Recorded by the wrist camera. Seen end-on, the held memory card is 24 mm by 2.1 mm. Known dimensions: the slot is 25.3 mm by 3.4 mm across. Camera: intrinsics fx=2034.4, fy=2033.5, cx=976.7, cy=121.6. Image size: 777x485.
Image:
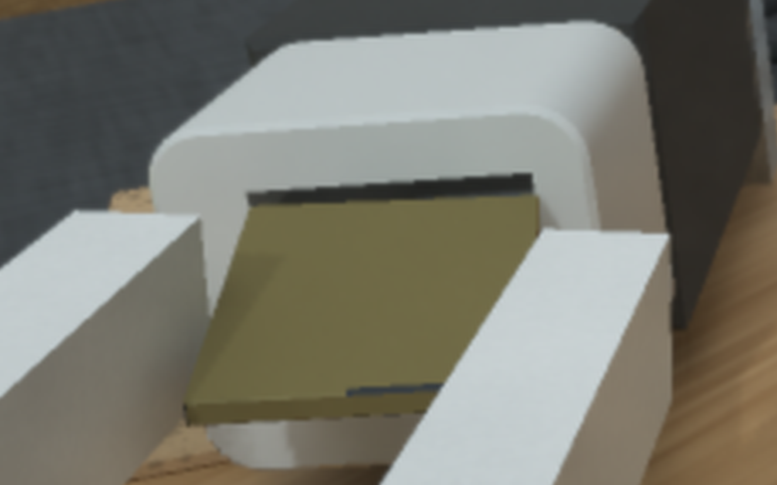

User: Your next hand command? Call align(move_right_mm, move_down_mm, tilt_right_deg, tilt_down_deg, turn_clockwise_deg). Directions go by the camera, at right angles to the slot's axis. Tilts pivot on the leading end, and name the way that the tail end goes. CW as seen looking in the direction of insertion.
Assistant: align(-1.2, 0.1, -11, -5, -6)

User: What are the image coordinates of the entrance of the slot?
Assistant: [391, 200]

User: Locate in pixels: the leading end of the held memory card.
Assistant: [397, 210]

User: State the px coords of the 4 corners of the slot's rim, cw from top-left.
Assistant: [245, 192], [531, 172], [537, 209], [253, 228]

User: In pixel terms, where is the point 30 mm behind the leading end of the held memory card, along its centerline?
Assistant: [362, 391]

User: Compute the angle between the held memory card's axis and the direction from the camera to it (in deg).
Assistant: 26°

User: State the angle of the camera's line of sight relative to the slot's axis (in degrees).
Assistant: 27°

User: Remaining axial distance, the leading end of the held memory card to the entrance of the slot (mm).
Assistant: 3 mm

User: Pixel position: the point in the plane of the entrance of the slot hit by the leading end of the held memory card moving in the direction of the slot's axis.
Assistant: [405, 200]
